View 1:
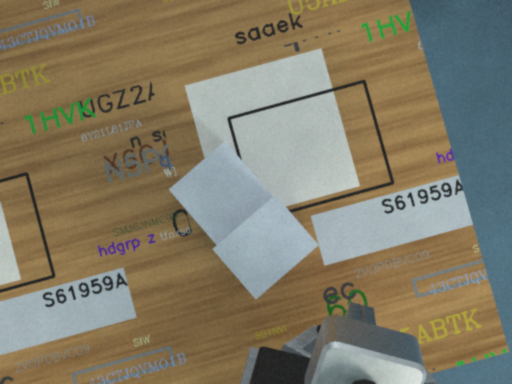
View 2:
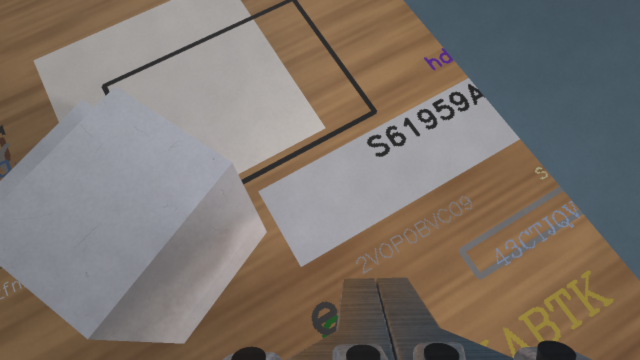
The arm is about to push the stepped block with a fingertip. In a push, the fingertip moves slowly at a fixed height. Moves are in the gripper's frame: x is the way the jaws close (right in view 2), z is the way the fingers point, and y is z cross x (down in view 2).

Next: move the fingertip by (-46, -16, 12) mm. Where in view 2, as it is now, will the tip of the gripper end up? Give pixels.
(158, 219)

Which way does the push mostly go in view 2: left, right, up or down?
left

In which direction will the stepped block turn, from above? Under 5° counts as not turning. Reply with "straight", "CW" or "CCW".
straight

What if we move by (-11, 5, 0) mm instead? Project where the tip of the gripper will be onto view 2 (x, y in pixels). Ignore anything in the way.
(318, 336)

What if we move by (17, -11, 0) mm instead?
(465, 258)
